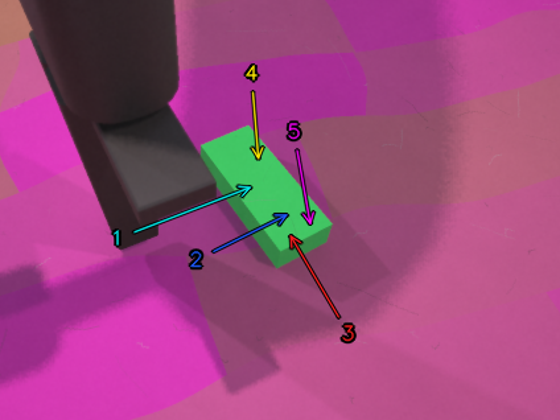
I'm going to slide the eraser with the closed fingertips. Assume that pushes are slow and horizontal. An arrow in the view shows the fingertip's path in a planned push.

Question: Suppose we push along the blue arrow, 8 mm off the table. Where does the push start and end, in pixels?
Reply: From (213, 251) to (286, 215)

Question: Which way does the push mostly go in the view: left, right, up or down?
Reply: right

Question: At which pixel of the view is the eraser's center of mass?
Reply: (261, 192)

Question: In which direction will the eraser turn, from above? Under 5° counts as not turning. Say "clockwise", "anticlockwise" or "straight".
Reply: anticlockwise
